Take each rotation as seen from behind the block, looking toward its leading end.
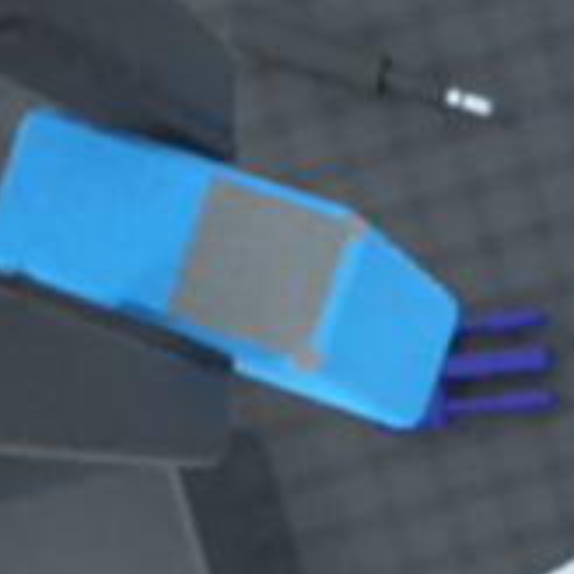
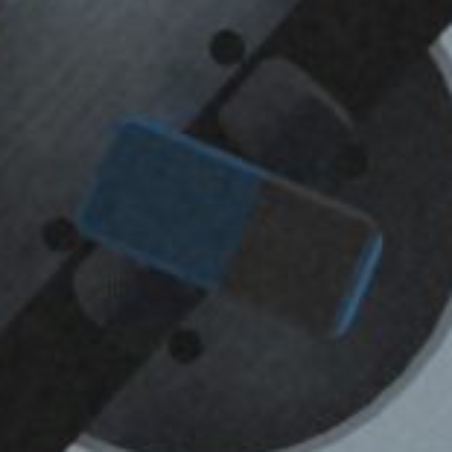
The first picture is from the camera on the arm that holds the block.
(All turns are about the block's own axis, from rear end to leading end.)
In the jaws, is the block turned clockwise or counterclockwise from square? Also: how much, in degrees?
19° clockwise
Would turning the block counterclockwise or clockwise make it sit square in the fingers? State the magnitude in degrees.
19° counterclockwise
